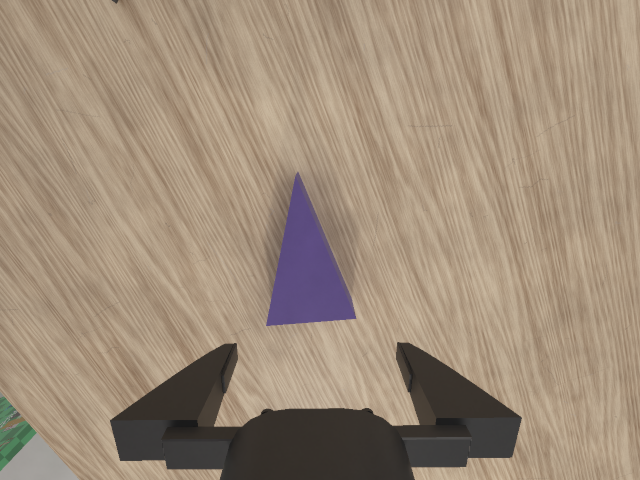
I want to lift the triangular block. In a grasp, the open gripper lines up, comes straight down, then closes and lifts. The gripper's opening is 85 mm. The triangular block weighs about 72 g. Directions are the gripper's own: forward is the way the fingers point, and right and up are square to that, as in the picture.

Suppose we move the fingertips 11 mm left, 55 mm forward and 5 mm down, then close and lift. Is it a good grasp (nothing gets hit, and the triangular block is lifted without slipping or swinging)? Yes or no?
Yes

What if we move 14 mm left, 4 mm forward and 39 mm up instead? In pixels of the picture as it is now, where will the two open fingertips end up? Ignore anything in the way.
[205, 281] and [372, 281]

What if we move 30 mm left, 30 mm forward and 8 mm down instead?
[202, 332] and [337, 331]

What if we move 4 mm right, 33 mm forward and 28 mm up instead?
[254, 277] and [393, 277]

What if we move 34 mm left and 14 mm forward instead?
[183, 335] and [331, 335]
